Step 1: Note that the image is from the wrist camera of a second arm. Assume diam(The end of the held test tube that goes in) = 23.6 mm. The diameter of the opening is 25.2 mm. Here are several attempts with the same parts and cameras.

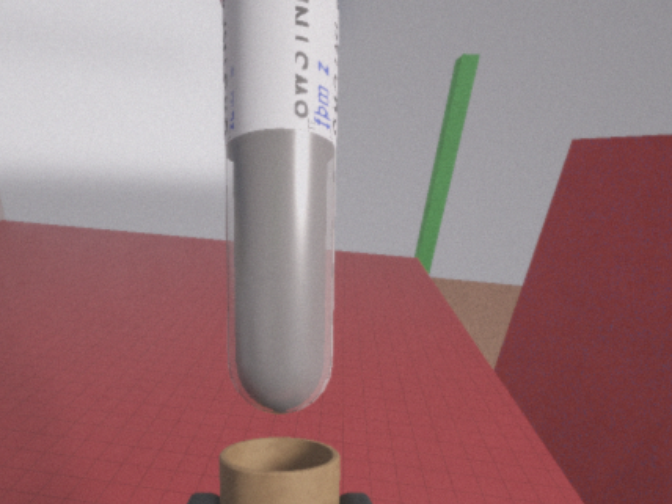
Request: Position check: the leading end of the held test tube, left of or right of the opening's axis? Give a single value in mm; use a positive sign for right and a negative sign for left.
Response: 0.1
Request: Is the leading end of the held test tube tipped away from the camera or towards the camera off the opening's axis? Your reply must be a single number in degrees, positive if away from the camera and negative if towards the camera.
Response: 0
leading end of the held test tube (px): (279, 412)
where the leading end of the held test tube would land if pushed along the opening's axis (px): (279, 453)

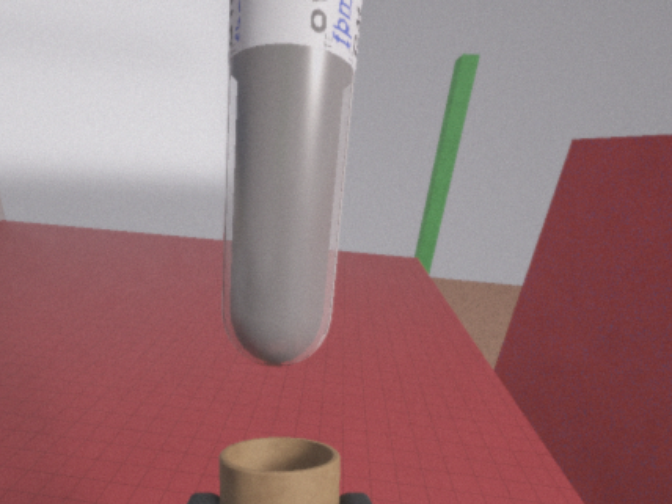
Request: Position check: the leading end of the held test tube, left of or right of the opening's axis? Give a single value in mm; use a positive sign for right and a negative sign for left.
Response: -1.4
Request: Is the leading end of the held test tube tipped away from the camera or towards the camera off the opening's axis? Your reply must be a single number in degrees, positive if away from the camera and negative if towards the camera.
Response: 8
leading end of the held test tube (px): (273, 364)
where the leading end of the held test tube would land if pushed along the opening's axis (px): (273, 455)

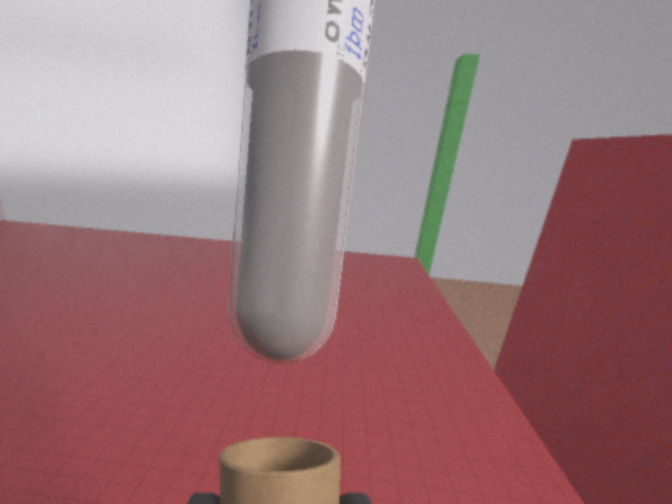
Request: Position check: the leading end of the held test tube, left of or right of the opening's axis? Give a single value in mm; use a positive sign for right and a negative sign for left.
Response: -0.6
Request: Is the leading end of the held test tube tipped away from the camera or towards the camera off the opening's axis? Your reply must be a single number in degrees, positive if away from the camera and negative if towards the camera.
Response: 4
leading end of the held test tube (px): (276, 362)
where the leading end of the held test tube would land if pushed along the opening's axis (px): (276, 455)

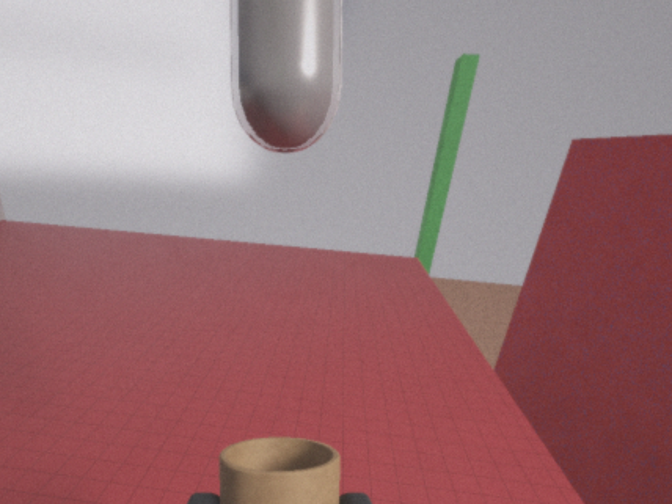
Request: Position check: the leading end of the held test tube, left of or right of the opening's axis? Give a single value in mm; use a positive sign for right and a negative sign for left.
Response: 1.3
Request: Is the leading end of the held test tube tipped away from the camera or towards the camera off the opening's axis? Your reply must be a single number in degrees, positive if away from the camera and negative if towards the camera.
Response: 0
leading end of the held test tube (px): (285, 148)
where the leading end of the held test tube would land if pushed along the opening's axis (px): (285, 450)

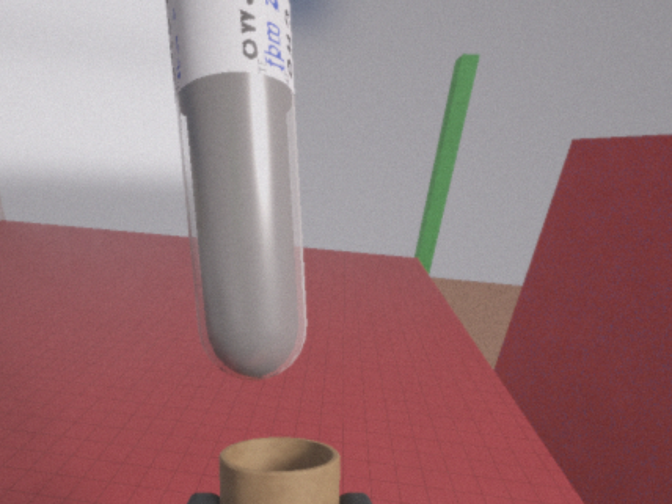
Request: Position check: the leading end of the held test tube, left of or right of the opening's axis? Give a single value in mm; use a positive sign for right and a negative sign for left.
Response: -5.1
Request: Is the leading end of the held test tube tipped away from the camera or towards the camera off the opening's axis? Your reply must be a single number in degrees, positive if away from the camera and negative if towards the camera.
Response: 2
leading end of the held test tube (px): (256, 379)
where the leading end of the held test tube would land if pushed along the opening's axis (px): (257, 456)

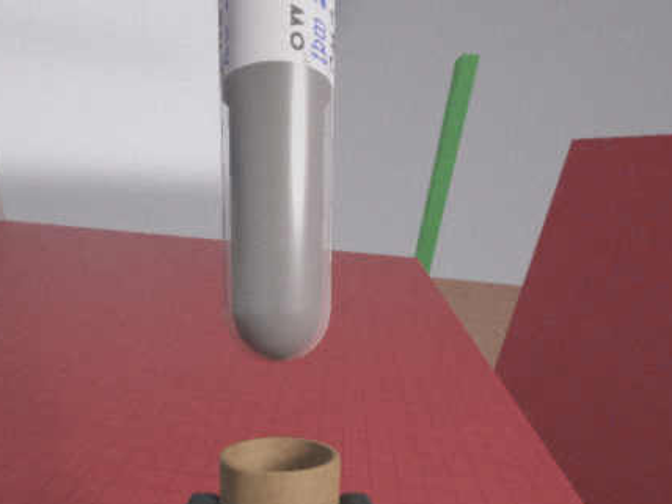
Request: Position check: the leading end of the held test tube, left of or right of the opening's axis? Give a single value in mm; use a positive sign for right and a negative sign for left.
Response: -0.5
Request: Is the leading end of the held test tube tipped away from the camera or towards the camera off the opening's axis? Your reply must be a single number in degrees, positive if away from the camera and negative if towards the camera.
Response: 0
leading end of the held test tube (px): (277, 362)
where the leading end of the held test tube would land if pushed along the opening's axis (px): (277, 453)

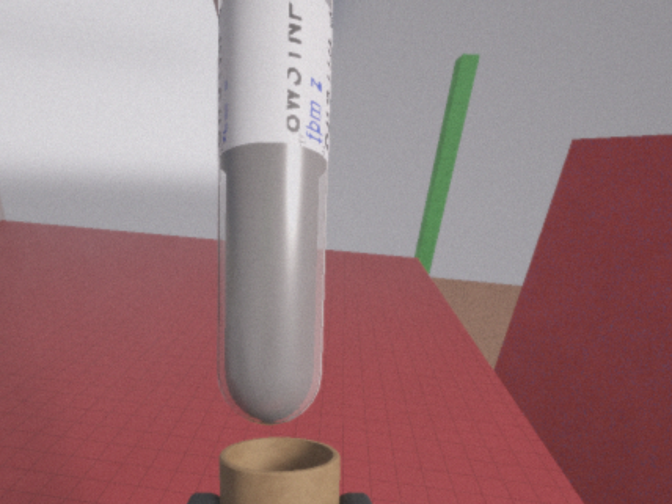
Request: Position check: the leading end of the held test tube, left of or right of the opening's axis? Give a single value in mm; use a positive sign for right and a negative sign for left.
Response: -2.5
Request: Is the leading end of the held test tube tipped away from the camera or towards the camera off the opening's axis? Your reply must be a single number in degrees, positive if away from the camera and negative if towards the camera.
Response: -1
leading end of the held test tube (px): (268, 423)
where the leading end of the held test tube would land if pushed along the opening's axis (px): (268, 454)

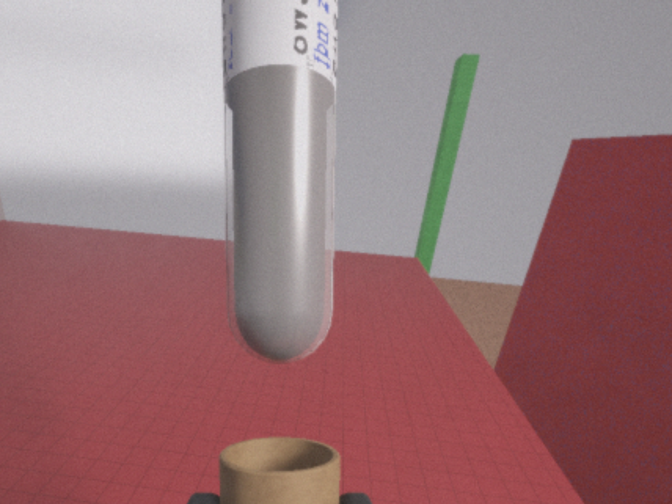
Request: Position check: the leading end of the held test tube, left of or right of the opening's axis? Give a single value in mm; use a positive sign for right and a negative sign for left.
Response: 0.0
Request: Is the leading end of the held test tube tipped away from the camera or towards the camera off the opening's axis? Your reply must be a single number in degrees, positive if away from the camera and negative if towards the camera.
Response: 0
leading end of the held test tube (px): (279, 363)
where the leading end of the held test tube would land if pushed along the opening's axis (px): (279, 452)
